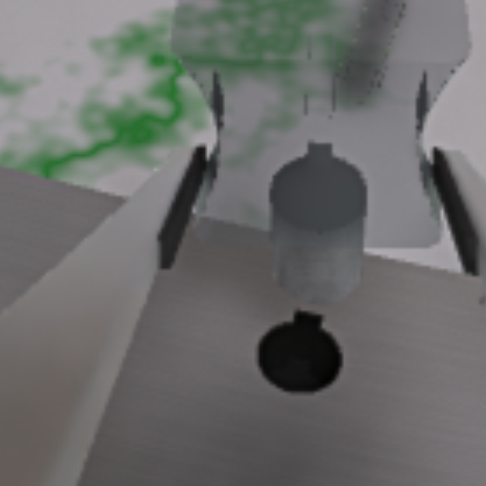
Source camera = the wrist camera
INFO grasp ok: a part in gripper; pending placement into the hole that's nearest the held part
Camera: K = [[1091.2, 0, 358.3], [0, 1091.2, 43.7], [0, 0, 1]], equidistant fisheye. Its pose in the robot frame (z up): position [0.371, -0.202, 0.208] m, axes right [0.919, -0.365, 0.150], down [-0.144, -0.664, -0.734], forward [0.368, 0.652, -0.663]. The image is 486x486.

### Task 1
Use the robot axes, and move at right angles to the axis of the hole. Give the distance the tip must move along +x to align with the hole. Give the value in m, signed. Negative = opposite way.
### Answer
0.002

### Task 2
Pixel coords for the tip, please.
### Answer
[317, 268]

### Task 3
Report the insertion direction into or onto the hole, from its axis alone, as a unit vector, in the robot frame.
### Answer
[0.00, 0.00, -1.00]

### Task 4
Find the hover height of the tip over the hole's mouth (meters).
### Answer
0.031

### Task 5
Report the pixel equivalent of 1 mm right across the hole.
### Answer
5.8

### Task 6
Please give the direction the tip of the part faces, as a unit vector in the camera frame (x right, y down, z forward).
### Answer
[-0.04, 0.71, 0.70]

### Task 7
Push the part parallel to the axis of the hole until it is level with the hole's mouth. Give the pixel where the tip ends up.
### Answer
[296, 371]

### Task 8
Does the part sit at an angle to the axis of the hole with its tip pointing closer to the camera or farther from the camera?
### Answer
farther

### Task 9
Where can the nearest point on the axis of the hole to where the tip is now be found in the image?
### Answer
[321, 252]

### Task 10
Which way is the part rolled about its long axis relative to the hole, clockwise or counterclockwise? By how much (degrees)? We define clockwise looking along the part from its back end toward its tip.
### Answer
10.0° counterclockwise

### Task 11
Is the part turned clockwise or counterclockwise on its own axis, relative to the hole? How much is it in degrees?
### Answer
10.0° counterclockwise

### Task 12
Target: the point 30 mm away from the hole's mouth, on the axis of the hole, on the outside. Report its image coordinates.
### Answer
[320, 255]

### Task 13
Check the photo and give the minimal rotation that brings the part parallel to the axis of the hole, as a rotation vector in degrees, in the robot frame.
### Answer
[0, 7, 0]

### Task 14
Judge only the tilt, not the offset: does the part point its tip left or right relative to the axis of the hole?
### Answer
right

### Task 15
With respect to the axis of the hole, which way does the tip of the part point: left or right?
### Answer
right

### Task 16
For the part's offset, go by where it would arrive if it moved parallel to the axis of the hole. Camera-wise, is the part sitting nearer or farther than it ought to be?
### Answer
nearer

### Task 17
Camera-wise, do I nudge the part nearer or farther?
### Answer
farther
